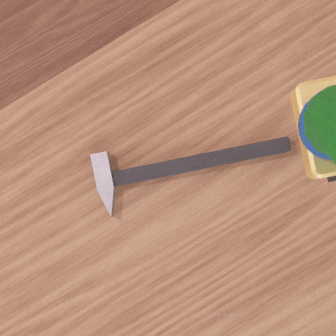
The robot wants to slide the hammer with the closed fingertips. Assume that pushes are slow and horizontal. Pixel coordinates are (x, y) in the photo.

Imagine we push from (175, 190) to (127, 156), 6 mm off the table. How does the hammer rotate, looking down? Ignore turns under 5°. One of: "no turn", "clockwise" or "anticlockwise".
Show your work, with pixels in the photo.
In the photo, it goes mostly left.
The center of mass is at (119, 176).
The push's line passes above the center of mass.
Pushing left, above the center of mass, turns it counterclockwise.
Answer: anticlockwise
